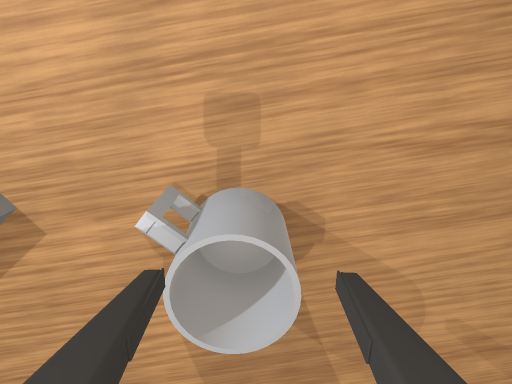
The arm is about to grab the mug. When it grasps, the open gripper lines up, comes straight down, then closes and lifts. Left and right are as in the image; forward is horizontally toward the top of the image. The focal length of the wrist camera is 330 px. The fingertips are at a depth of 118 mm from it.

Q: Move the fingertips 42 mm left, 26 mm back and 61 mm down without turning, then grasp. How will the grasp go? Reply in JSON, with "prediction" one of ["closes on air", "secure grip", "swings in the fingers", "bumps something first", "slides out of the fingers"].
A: {"prediction": "secure grip"}

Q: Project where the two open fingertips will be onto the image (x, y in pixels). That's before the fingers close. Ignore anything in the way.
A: [121, 260] and [231, 261]

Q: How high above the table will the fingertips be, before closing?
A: 80 mm
